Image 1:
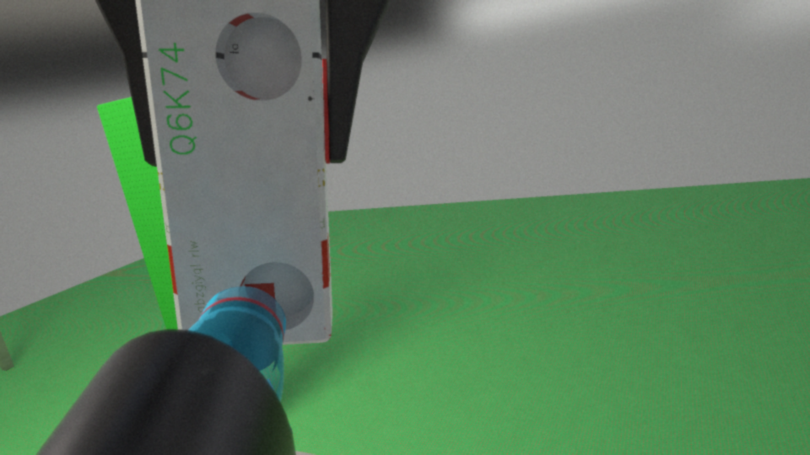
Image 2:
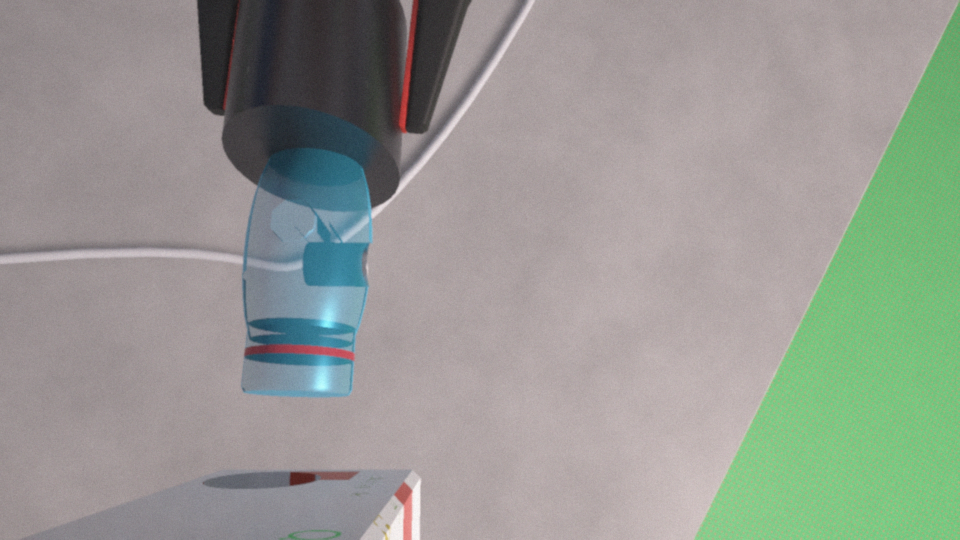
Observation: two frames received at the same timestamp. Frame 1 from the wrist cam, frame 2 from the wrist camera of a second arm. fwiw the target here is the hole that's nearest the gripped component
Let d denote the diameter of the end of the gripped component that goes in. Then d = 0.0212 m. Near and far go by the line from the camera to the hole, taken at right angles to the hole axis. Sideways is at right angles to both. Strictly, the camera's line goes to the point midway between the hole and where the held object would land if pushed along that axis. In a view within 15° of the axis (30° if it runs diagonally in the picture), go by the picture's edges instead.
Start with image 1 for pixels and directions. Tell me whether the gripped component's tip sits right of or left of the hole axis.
left

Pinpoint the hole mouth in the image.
(276,297)

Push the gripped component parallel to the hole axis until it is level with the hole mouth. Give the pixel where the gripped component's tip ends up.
(255,296)

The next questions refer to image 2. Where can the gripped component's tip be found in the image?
(297,394)

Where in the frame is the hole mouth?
(263,479)

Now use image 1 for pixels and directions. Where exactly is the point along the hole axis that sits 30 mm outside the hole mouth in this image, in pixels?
(260,347)

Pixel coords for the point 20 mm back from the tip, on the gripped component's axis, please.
(228,366)

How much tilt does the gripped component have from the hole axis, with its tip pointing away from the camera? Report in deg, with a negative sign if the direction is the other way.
-5

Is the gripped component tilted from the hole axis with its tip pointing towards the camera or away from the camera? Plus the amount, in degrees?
5° towards

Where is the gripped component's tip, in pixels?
(245,321)

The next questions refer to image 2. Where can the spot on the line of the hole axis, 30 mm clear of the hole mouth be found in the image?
(272,325)

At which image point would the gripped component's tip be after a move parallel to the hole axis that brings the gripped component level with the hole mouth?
(292,479)

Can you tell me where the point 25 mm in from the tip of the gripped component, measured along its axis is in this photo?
(307,271)

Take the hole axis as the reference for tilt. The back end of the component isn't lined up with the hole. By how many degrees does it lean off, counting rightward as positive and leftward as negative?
+2°

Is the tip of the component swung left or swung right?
It's swung left.

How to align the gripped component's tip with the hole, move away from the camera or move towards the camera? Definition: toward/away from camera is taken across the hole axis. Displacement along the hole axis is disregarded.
away

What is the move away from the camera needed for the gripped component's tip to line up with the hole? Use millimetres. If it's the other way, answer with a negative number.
+2.2

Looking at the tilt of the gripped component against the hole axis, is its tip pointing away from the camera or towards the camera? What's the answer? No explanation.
towards

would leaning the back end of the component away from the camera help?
no
